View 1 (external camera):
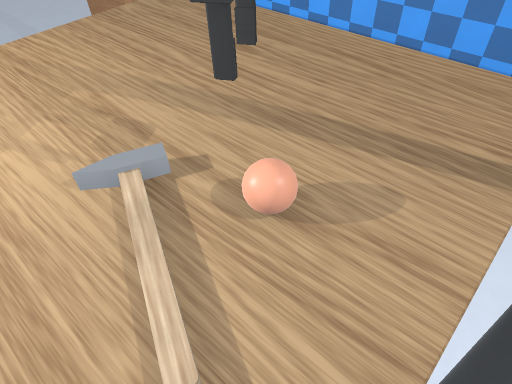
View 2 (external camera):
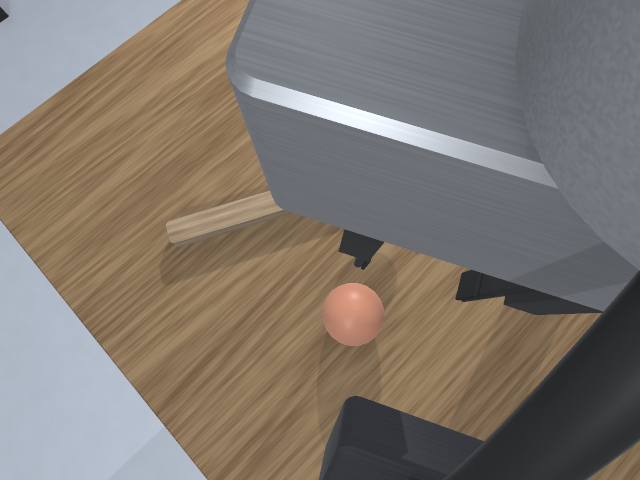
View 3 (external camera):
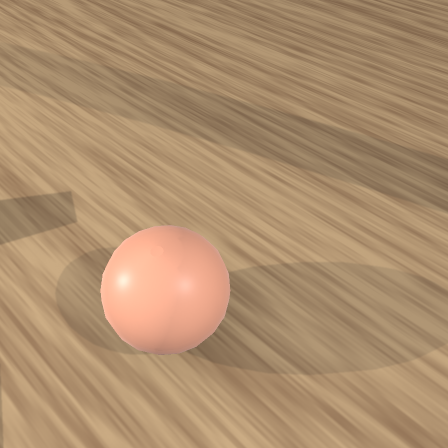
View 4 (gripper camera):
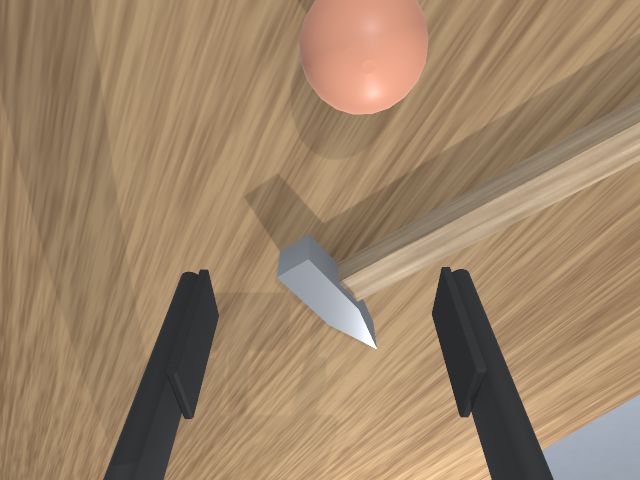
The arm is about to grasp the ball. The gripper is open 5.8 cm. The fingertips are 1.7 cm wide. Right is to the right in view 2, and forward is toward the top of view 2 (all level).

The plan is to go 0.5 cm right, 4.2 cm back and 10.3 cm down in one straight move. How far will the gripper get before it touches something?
About 10.1 cm
